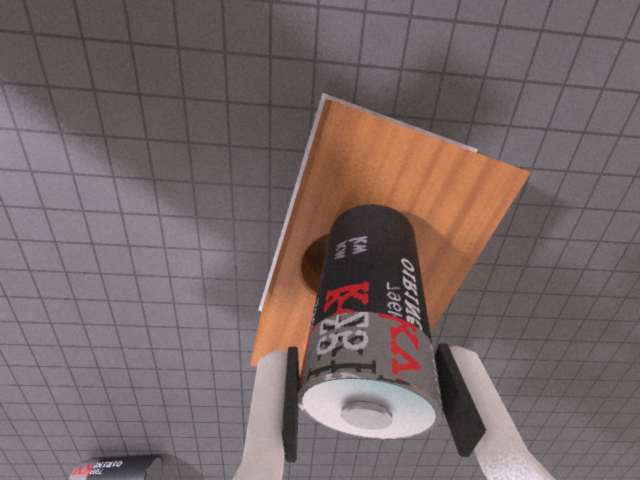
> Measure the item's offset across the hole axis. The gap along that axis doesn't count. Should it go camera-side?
No.

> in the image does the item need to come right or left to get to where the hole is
left

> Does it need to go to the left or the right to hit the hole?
left

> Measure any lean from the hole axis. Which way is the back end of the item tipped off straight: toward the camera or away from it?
The back end is tipped away from the camera.

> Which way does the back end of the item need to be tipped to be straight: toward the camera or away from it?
The back end needs to be tipped toward the camera.

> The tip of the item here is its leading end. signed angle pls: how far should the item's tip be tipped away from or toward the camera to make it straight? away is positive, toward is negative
+9°

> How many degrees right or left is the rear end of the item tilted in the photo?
14° left.

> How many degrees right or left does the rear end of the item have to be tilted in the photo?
14° right.

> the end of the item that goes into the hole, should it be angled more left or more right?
left
